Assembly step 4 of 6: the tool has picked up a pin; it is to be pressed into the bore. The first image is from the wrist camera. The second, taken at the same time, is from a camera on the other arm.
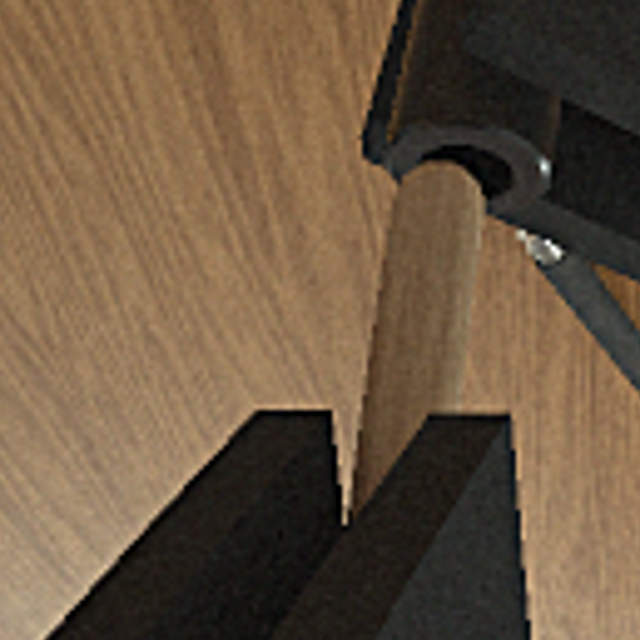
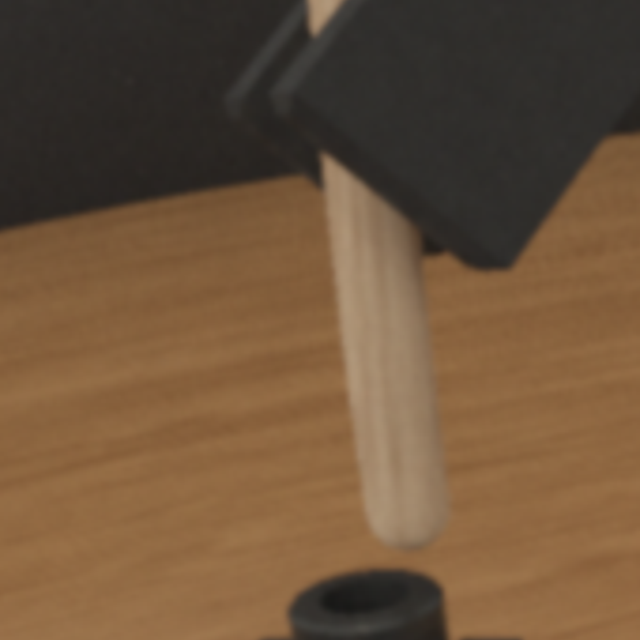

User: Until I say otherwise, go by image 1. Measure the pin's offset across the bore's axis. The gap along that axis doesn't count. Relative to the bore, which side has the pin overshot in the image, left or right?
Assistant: Left
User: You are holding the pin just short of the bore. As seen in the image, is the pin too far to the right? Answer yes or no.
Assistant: No
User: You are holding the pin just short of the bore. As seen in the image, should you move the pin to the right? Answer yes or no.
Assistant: Yes
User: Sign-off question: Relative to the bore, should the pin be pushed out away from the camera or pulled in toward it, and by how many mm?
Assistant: Out away from the camera, 4.4 mm
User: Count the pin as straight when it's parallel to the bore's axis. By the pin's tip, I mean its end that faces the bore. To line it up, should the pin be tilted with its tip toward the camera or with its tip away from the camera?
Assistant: Tilt it 2° with its tip away from the camera.
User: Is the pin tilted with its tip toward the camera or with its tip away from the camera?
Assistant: It's tilted 2° with its tip toward the camera.
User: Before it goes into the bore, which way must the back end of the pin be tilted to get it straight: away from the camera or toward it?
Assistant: The back end must be tilted 2° toward the camera.
